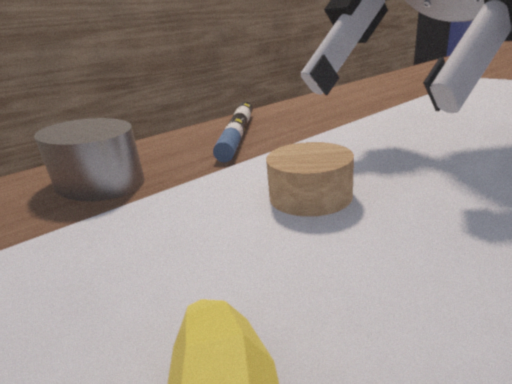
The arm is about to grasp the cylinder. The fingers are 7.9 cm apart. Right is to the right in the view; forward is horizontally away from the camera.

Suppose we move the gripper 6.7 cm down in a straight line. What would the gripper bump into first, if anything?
The table
